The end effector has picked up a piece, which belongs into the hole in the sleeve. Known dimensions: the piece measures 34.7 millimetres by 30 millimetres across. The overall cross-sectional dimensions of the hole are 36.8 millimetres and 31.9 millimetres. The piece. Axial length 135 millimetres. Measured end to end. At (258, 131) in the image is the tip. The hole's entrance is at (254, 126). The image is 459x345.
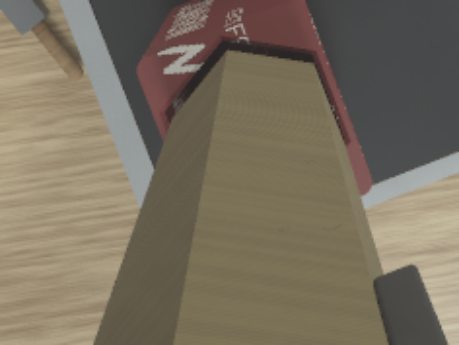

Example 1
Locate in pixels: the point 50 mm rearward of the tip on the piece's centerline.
(258, 214)
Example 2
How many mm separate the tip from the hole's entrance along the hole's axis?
Hard to tell when looking along the axis: roughly 0 to 12 mm. A look from the side would settle it.
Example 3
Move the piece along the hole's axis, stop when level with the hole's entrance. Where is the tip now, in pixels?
(258, 128)
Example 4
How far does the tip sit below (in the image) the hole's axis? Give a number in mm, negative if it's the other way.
0.3
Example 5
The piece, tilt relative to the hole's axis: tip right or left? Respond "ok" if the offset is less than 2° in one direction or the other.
ok
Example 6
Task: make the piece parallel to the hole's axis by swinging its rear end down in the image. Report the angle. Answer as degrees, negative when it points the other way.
0
